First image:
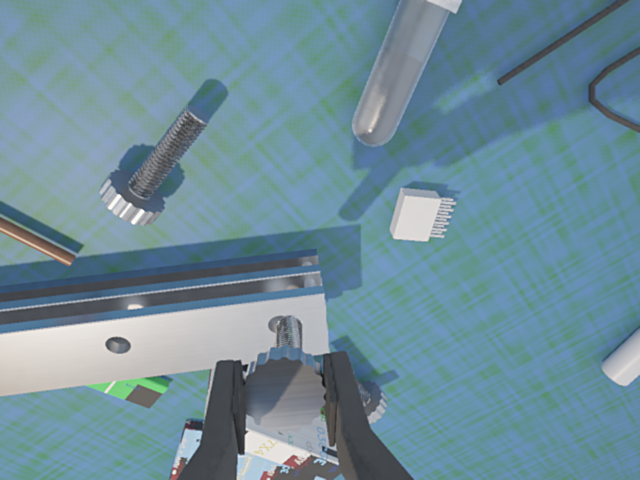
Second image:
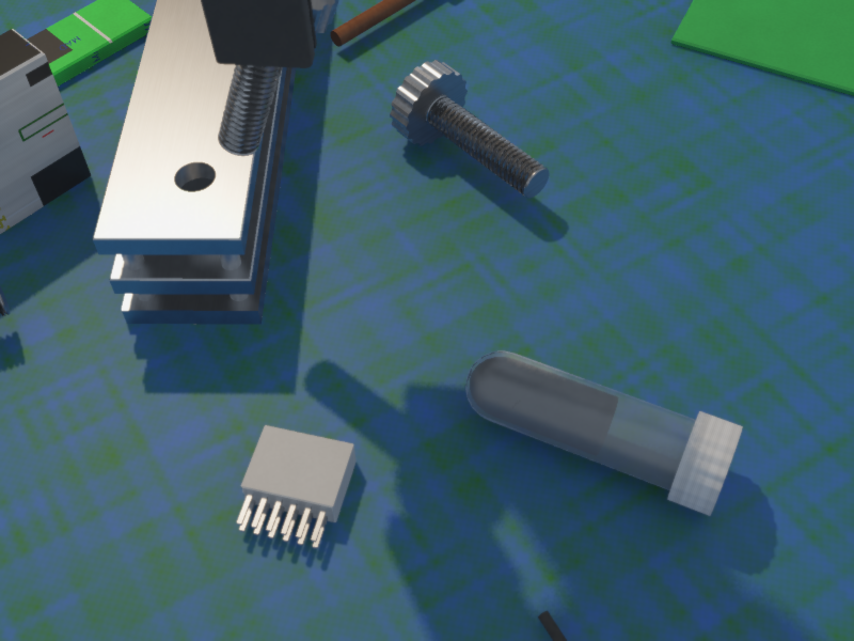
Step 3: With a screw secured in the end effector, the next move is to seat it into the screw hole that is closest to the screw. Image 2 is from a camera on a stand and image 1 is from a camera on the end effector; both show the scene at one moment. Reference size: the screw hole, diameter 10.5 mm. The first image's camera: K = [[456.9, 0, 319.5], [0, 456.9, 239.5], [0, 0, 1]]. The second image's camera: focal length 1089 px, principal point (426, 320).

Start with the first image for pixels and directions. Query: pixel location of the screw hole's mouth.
(280, 324)

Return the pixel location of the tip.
(289, 326)

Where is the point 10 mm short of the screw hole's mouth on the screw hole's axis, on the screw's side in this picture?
(280, 341)

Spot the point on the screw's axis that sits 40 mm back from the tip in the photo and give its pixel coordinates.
(285, 381)

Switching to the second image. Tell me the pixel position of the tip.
(238, 142)

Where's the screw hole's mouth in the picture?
(195, 176)

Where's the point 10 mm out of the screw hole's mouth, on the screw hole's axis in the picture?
(187, 147)

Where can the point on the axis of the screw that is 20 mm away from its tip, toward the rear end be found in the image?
(255, 76)

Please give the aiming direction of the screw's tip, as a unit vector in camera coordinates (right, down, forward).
[-0.32, 0.60, 0.73]

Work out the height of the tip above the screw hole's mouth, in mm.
16.6 mm

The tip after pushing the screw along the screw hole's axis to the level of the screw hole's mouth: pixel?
(248, 191)

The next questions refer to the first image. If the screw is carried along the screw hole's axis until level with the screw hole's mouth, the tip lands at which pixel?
(287, 298)

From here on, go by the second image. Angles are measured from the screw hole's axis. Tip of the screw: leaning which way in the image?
Left

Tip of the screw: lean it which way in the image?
Right

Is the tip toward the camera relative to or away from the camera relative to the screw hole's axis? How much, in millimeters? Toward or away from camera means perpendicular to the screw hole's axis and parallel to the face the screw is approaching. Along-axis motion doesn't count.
toward, 8.9 mm

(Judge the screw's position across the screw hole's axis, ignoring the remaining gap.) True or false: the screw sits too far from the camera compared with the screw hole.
False

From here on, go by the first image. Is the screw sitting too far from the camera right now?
No
